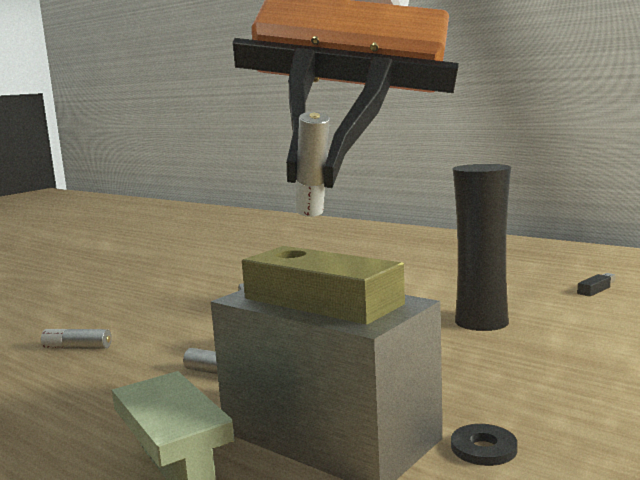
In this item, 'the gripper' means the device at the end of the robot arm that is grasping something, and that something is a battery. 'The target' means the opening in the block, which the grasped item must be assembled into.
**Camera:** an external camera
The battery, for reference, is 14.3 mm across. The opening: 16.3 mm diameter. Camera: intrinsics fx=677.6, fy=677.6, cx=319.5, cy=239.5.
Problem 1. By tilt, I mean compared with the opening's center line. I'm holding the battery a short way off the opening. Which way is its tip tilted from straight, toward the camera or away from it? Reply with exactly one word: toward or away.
away
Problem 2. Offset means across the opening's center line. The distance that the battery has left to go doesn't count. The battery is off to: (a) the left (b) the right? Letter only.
b
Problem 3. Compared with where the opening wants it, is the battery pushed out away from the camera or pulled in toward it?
Pulled in
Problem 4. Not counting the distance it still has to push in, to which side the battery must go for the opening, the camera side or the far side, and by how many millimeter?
To the far side, 9.2 mm.
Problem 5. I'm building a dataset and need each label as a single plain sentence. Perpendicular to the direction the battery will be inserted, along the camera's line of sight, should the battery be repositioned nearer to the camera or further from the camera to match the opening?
It should be repositioned further from the camera.
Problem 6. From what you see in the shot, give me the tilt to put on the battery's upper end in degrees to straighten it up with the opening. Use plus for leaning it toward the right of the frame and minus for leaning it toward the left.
-5.7°
